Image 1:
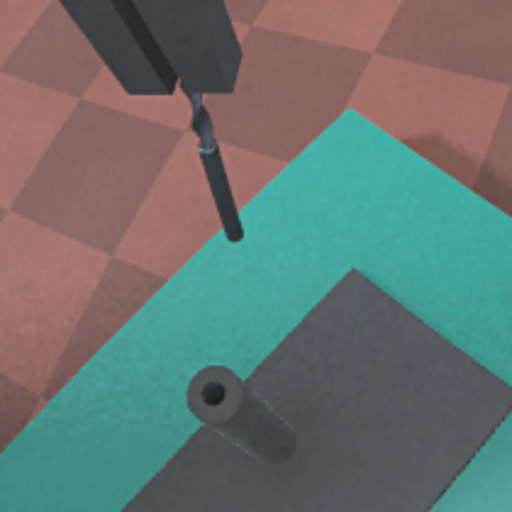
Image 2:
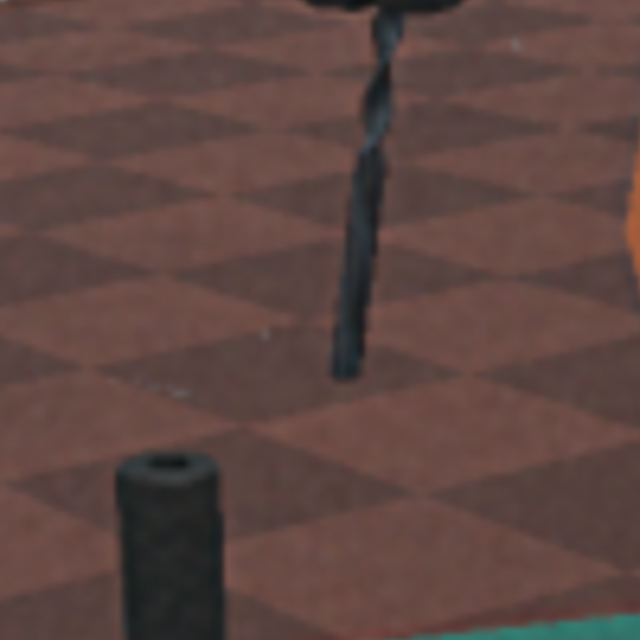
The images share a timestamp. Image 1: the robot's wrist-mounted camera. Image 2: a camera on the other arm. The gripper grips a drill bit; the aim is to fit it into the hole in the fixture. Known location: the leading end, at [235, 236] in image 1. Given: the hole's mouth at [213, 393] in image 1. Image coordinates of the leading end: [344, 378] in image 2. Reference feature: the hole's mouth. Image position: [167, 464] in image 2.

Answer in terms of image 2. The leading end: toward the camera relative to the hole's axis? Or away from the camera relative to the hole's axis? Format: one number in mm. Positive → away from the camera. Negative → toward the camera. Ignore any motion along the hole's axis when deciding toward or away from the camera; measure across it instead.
23

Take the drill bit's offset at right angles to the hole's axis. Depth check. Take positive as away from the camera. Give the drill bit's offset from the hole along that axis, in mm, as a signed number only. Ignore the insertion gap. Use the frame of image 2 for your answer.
+23

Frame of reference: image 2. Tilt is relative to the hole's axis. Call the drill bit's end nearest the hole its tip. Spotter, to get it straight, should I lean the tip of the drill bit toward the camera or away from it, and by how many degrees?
Away from the camera, 5°

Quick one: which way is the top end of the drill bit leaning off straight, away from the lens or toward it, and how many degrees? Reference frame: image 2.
Away from the lens, 5°

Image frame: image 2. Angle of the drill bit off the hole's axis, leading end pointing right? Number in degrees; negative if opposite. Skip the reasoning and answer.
-9

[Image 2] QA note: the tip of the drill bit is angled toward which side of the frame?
Left
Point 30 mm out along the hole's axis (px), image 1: [139, 329]
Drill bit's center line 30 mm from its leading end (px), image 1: [199, 116]
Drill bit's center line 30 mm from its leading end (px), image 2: [379, 93]
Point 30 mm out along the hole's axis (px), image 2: [153, 165]
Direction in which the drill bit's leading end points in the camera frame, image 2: [-0.10, 0.98, 0.15]
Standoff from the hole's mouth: 2 mm
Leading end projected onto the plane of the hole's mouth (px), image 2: [344, 392]
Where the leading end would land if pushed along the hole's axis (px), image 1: [238, 240]
